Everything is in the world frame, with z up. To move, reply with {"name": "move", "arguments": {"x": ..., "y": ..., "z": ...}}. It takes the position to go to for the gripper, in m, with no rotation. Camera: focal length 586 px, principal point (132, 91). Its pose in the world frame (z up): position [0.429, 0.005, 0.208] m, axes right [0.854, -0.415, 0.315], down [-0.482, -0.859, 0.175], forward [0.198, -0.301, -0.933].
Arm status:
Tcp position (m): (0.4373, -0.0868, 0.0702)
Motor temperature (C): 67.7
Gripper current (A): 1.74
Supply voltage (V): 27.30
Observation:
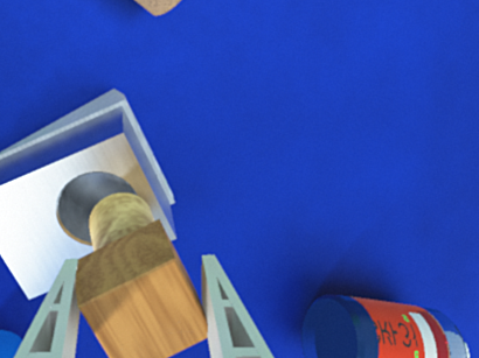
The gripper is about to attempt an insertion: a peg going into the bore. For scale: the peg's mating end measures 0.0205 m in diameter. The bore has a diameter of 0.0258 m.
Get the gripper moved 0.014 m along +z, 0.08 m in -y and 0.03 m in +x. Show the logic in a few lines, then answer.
Now at (0.4373, -0.0868, 0.0702)
Move by (0.0300, -0.0800, 0.0140)
x: 0.4373 + 0.0300 = 0.4673
y: -0.0868 - 0.0800 = -0.1668
z: 0.0702 + 0.0140 = 0.0842
Answer: {"name": "move", "arguments": {"x": 0.4673, "y": -0.1668, "z": 0.0842}}
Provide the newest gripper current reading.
1.74 A
